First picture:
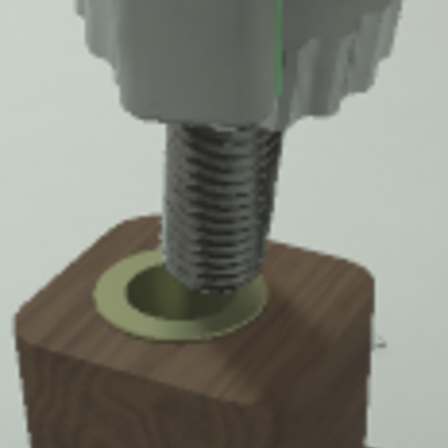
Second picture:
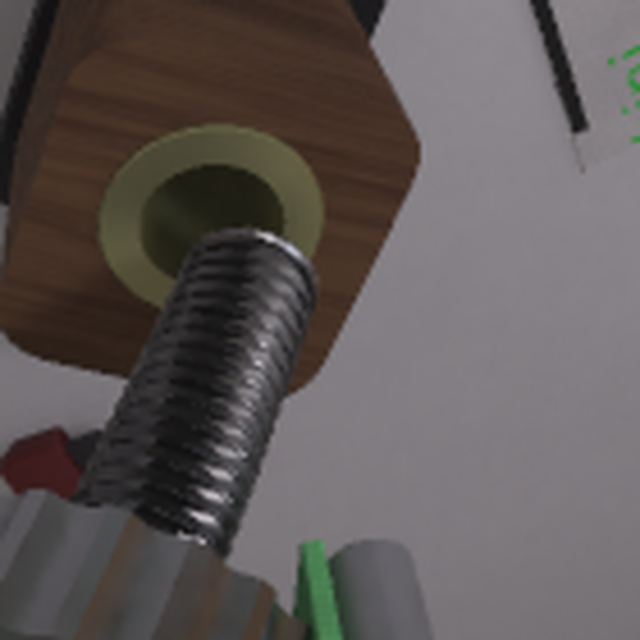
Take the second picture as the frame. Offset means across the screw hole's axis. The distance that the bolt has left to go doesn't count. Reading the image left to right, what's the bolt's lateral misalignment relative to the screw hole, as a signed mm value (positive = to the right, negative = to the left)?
+5 mm
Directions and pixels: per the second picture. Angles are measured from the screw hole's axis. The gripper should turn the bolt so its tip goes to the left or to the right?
So the tip goes to the left.
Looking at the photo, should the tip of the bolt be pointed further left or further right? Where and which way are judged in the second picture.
It should be pointed further left.
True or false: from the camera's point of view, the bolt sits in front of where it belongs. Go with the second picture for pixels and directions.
False
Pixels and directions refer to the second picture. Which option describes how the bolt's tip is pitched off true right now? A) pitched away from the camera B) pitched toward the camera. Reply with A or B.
B
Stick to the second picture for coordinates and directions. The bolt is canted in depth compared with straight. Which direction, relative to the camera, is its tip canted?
Toward the camera
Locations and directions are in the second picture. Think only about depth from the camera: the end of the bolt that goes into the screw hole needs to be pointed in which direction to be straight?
Away from the camera
